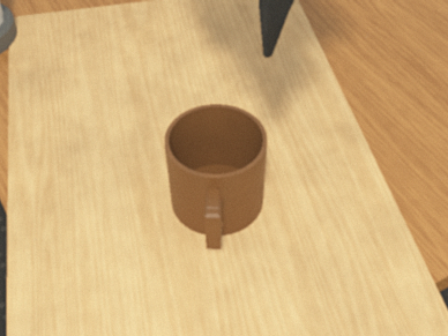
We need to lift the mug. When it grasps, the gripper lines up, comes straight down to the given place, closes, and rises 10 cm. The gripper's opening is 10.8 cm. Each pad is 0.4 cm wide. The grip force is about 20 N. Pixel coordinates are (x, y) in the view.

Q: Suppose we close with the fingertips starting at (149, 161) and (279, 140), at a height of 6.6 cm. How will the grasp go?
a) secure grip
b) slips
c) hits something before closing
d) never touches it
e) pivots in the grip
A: a
